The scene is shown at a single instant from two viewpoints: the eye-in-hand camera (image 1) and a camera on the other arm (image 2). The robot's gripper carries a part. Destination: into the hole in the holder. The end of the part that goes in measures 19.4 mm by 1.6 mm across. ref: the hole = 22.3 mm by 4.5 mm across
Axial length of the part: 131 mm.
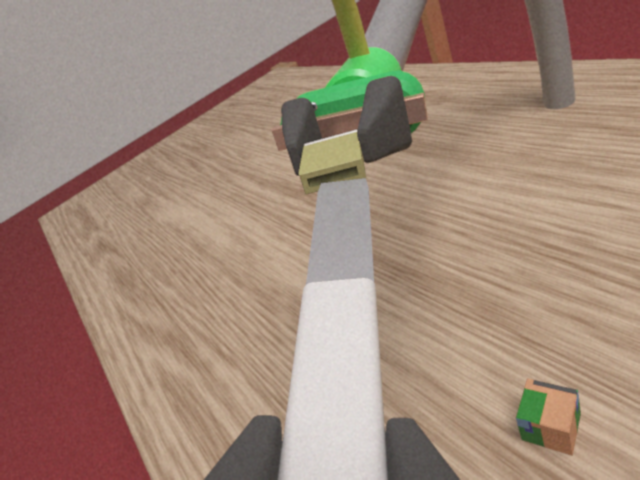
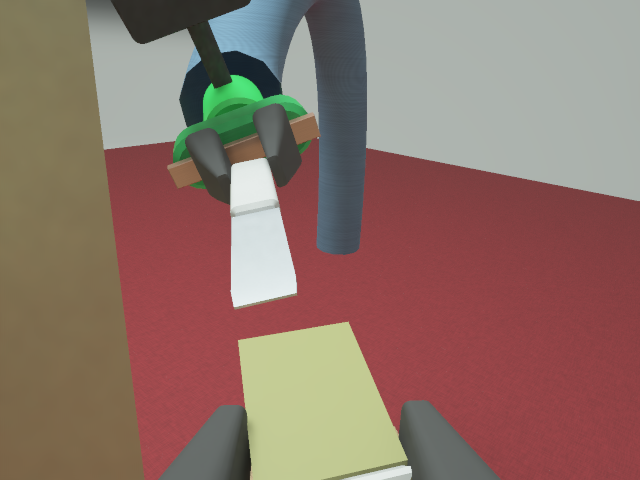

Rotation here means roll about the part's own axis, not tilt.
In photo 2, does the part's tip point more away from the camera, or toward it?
toward

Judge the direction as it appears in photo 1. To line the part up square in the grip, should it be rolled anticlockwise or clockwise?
clockwise

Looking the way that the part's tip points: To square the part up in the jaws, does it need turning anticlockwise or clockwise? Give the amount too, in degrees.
clockwise, 8°

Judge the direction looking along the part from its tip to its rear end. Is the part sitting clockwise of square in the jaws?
yes
